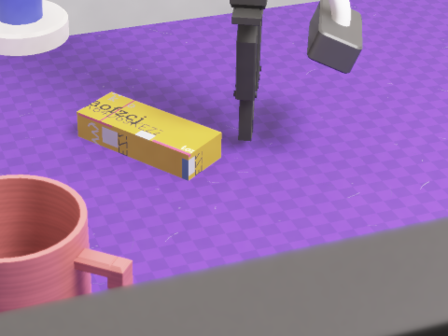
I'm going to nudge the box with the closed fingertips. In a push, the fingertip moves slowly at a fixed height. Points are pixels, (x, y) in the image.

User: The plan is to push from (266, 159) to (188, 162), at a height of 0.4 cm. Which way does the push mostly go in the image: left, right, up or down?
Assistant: left

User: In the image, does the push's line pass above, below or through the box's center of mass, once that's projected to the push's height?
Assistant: Below it

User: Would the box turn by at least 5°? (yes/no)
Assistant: yes
